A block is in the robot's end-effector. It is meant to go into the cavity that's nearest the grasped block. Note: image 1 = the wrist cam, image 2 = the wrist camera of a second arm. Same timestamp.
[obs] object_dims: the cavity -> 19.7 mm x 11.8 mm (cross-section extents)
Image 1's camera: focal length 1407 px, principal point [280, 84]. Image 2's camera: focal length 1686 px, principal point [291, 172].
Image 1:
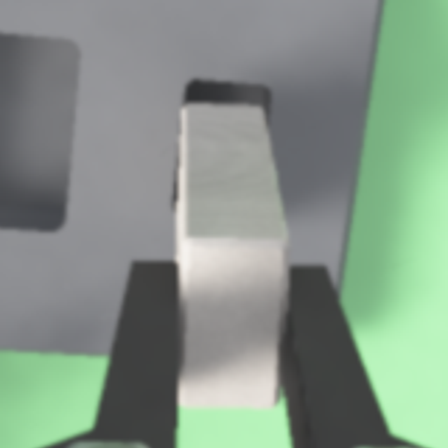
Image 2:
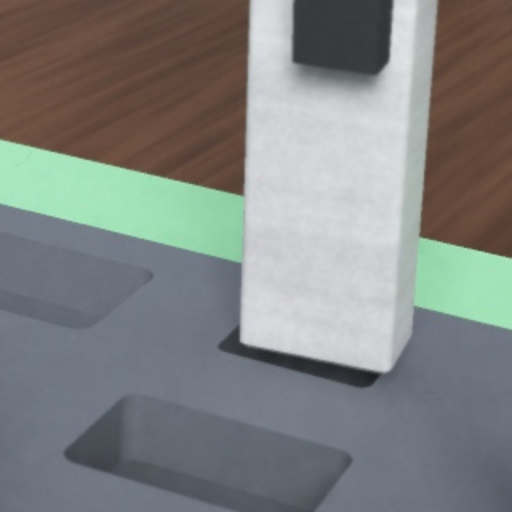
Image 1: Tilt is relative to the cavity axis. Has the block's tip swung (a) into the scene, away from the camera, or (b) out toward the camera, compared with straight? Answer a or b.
a

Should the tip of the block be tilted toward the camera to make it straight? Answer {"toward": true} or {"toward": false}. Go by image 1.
{"toward": true}

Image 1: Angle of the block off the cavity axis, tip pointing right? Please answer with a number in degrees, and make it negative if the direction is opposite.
+2

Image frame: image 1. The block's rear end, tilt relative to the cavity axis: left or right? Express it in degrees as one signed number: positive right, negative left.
-2

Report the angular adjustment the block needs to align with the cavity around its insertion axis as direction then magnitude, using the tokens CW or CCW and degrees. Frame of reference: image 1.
CW 4

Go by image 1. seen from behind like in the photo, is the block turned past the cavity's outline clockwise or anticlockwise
anticlockwise

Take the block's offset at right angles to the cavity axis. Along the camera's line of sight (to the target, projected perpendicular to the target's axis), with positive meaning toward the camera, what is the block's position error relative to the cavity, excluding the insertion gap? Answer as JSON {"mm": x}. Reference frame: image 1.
{"mm": -2}
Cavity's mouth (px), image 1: [221, 150]
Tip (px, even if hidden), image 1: [220, 169]
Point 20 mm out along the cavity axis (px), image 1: [233, 205]
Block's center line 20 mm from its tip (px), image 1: [224, 222]
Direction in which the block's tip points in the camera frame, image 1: [-0.07, -0.26, 0.96]
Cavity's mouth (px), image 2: [308, 349]
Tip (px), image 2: [326, 341]
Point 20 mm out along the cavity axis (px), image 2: [322, 195]
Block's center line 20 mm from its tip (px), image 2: [334, 189]
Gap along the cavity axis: 2 mm
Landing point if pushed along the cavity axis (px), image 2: [324, 353]
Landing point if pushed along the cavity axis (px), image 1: [219, 165]

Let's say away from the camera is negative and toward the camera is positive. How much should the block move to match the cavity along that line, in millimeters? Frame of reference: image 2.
-1 mm

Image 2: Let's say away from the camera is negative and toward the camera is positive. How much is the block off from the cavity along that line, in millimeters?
+1 mm
